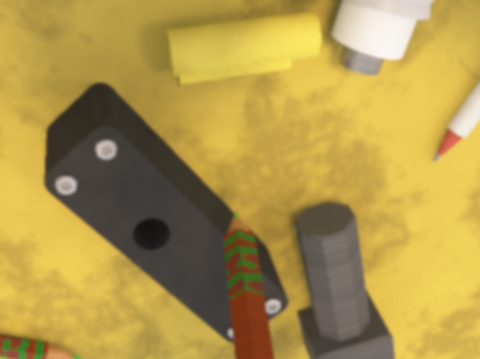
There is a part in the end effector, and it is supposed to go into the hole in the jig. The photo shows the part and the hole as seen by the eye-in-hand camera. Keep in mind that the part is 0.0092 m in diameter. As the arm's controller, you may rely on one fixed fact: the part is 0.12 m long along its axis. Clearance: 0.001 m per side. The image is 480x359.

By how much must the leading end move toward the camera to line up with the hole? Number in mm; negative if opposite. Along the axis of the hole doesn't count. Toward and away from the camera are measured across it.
-8.1

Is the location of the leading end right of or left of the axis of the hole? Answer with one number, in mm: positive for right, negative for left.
24.6

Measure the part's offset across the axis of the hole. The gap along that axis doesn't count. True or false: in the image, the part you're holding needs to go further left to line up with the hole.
True

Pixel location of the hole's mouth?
(151,234)

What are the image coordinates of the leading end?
(236,214)

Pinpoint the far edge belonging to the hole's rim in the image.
(156,249)

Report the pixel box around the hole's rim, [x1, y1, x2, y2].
[132, 218, 170, 250]

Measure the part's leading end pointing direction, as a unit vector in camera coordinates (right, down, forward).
[-0.05, -0.65, 0.76]

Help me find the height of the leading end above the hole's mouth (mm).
13.8

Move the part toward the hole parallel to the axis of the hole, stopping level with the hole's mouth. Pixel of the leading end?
(227,189)
